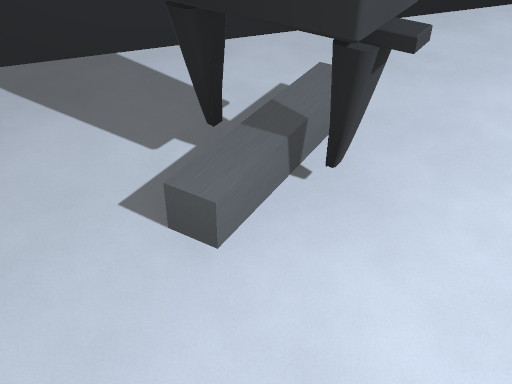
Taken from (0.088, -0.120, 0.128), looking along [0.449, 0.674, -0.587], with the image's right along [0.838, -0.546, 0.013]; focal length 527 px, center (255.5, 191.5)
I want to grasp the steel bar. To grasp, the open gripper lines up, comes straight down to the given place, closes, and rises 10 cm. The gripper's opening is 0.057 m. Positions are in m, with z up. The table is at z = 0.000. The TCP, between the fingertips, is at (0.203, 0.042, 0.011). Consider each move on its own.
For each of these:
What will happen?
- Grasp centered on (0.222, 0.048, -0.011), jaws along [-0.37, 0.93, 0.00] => A finger hits the table on the way in.
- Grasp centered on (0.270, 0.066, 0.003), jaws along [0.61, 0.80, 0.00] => It slips out as the fingers close.
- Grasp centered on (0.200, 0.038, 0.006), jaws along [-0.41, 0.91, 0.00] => It's held firmly, and lifts cleanly.
